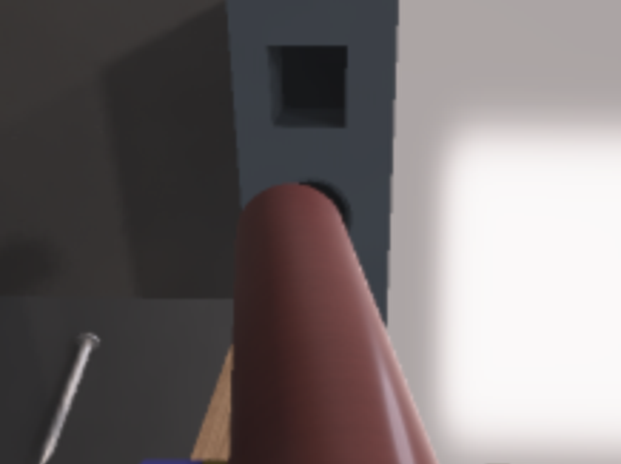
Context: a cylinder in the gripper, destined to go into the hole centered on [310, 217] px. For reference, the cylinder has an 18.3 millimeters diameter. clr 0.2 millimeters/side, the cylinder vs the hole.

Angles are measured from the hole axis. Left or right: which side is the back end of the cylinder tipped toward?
Right
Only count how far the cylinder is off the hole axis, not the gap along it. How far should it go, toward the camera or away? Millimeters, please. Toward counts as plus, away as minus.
-16.1 mm
